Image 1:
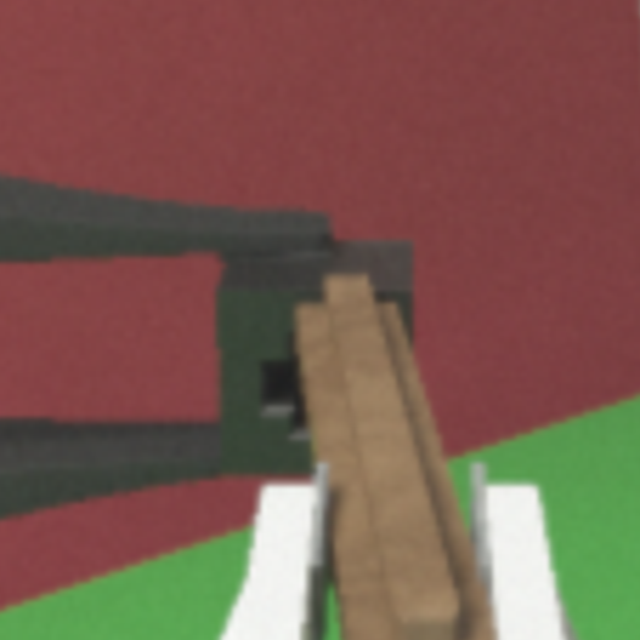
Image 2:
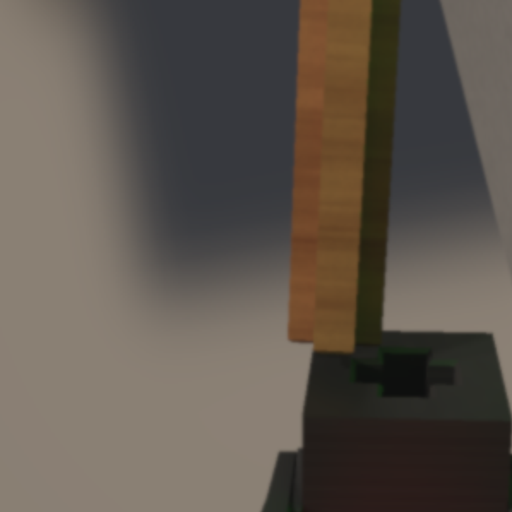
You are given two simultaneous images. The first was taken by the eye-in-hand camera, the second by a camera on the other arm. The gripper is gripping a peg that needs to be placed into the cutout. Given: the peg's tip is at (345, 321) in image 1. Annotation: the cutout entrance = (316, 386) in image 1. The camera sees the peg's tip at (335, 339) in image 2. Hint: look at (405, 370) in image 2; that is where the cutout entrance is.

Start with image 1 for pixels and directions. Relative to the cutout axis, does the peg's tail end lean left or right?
right

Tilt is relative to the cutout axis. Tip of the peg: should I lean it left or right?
Right.
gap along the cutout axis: 2.5 mm
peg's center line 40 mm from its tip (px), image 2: (348, 55)
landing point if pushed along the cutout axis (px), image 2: (335, 356)
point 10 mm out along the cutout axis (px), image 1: (312, 413)
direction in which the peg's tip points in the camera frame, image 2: [-0.05, 0.98, 0.20]
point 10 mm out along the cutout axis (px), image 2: (407, 304)
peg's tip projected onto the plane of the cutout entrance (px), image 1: (346, 316)
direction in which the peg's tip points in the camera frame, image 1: [-0.12, -0.39, 0.91]

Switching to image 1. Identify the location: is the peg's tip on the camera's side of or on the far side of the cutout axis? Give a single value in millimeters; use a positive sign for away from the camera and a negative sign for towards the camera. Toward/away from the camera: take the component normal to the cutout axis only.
-10.4

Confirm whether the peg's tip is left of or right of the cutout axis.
right

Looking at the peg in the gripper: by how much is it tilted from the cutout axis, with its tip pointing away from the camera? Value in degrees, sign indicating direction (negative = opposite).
-1
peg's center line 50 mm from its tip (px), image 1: (383, 484)
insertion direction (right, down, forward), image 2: [-0.02, 0.95, 0.30]

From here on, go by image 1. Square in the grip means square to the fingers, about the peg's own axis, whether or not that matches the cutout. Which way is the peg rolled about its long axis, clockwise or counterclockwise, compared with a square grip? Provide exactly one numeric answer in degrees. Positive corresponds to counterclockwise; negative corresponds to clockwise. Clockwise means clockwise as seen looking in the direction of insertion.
0

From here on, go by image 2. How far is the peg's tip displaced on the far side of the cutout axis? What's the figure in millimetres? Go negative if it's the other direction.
4.3

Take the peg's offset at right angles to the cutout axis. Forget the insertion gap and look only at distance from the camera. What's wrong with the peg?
Too far from the camera.

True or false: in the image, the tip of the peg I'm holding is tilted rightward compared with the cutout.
False

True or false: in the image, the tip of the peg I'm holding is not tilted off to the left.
False
